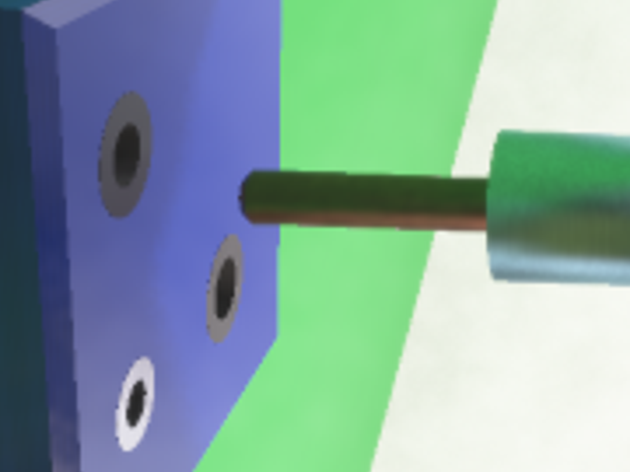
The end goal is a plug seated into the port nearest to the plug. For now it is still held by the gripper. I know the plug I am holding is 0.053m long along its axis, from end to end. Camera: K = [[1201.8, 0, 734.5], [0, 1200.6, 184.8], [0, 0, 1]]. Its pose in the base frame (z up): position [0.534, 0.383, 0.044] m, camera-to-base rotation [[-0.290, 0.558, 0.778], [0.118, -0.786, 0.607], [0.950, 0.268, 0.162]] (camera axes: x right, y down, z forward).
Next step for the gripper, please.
Swing the plug's tail end 4° down in the image and 4° away from the camera, pivoting on its tip. Move the plug 2 mm up in the image and 2 mm away from the camera. Then push it straight in.
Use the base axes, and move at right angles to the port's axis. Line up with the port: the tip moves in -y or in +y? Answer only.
+y
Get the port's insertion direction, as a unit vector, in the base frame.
[0.15, -0.09, -0.98]
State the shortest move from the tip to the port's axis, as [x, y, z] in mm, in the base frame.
[0.4, 2.7, -0.2]
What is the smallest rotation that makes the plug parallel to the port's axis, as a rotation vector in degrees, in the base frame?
[1, 6, 0]
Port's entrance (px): [126, 155]
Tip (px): [246, 196]
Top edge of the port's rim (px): [130, 122]
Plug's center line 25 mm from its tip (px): [597, 209]
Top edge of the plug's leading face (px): [247, 177]
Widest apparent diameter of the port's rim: 65 px
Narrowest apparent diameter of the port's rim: 26 px
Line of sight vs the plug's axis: 70°
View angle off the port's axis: 69°
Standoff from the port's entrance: 9 mm
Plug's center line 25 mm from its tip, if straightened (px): [597, 233]
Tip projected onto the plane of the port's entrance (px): [112, 182]
